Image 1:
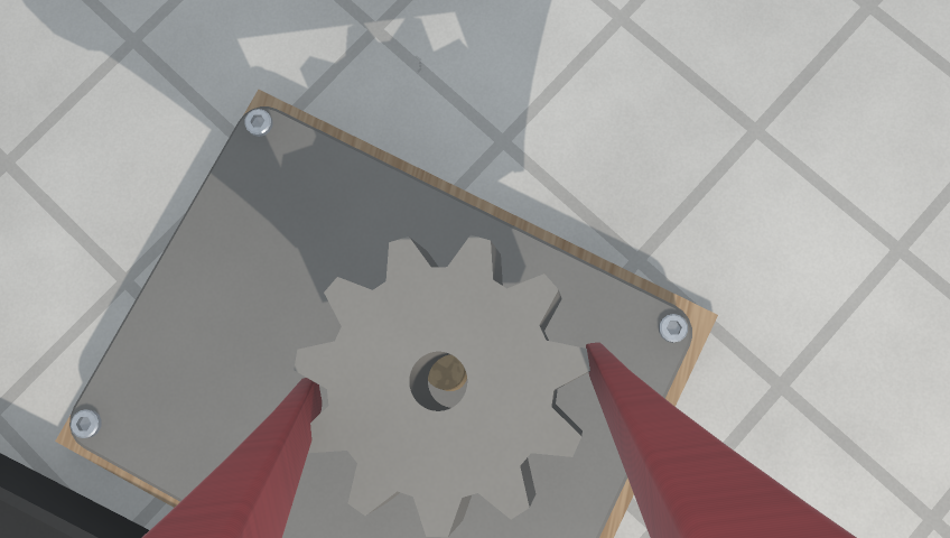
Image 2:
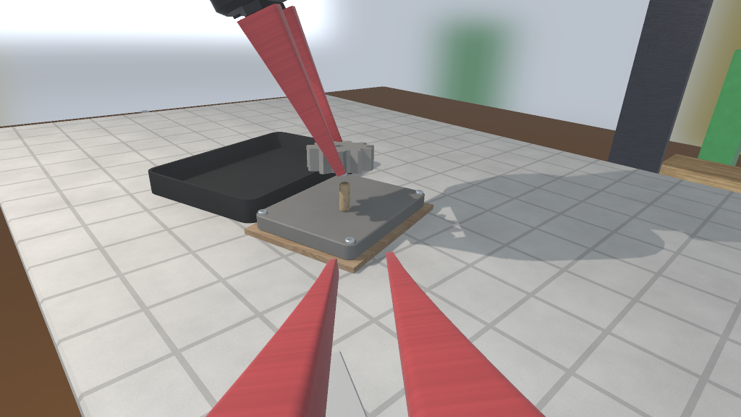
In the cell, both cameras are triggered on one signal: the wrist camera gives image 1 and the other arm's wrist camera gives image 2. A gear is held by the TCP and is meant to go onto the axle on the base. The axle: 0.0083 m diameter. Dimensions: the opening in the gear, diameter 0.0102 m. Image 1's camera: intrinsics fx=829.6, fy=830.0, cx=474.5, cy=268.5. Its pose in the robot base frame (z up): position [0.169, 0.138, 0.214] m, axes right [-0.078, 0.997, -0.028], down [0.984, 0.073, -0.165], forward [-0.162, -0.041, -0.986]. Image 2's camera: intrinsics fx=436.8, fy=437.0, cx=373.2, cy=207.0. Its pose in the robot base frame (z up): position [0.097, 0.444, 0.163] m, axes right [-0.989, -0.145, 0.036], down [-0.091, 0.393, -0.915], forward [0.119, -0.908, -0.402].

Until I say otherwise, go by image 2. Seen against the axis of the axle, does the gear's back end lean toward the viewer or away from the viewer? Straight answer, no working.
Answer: Away
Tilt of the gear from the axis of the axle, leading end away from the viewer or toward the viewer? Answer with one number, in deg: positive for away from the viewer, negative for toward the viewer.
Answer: -6.4
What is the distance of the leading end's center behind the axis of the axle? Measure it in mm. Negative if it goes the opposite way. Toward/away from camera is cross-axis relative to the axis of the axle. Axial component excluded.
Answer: -2.4
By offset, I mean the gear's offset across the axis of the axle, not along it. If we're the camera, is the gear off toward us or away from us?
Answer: toward us
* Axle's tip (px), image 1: [444, 369]
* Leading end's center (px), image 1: [454, 381]
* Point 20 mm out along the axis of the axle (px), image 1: [436, 364]
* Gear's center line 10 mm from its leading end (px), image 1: [445, 381]
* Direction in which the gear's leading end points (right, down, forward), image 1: [0.14, 0.13, 0.98]
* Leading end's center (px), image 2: [340, 167]
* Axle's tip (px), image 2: [344, 182]
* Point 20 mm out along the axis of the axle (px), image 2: [344, 158]
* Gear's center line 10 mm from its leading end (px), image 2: [340, 154]
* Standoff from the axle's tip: 13.6 mm
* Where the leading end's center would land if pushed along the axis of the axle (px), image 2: [340, 184]
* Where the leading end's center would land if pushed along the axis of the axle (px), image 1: [457, 383]
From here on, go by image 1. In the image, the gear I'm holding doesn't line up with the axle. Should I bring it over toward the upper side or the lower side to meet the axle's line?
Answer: upper
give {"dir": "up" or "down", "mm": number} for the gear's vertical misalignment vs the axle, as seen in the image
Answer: {"dir": "down", "mm": 2.9}
